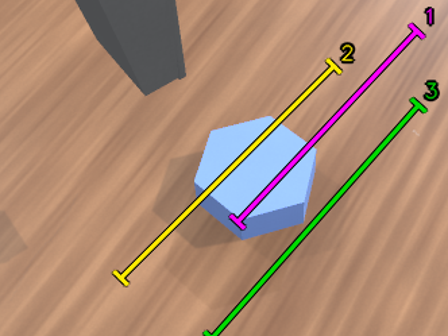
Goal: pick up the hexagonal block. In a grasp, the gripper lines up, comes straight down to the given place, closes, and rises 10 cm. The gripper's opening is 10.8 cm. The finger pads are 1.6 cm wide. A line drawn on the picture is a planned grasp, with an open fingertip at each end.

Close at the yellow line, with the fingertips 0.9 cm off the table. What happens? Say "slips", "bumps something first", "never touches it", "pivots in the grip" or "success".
success
